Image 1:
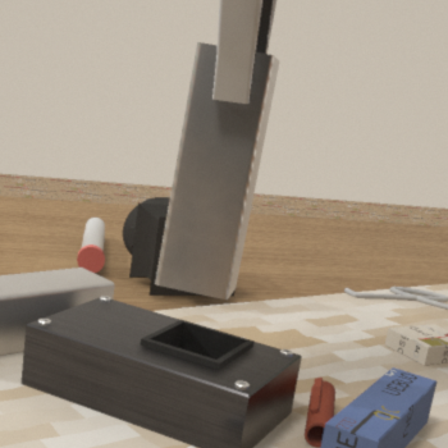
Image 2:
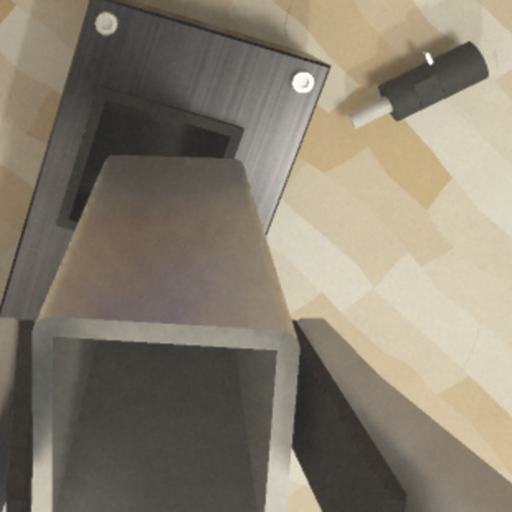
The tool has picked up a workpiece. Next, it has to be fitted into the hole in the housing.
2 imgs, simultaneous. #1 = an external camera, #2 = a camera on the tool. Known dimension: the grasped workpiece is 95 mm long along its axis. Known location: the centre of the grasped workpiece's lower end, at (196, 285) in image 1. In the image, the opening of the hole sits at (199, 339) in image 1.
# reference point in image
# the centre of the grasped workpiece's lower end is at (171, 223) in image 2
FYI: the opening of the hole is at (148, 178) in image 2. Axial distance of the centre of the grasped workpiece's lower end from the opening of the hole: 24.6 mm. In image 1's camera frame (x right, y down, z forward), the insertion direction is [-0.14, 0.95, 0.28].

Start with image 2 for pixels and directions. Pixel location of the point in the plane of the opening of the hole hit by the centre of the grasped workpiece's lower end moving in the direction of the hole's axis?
(164, 194)

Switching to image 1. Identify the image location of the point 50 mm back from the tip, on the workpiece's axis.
(218, 166)

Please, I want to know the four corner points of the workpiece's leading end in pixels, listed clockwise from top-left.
(154, 284), (168, 272), (236, 287), (226, 300)

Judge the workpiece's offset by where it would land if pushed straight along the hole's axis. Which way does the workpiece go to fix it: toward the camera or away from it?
Away from the camera, 4 mm.

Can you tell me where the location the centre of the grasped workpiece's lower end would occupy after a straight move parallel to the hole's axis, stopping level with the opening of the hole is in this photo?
(188, 341)

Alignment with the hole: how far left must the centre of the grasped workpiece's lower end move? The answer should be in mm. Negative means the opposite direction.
-4

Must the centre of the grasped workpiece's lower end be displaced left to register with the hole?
no

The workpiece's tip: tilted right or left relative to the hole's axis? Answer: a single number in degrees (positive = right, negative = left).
-2

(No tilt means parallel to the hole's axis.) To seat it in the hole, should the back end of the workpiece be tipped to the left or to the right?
left

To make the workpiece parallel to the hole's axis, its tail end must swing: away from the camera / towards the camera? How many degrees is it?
towards, 5°

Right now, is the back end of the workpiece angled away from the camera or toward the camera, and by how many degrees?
Away from the camera, 5 degrees

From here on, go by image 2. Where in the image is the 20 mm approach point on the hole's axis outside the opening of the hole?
(152, 200)

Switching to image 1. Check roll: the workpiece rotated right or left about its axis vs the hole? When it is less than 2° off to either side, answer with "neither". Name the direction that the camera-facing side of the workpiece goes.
right

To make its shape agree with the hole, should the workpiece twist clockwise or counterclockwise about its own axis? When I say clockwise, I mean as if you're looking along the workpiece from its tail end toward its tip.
clockwise

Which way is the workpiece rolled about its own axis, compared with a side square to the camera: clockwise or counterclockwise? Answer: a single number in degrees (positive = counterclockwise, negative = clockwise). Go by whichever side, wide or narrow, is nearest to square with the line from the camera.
-8

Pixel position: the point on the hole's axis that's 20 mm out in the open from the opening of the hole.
(205, 295)

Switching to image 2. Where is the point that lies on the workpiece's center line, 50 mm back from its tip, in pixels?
(166, 305)

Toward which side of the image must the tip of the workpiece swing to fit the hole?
Left
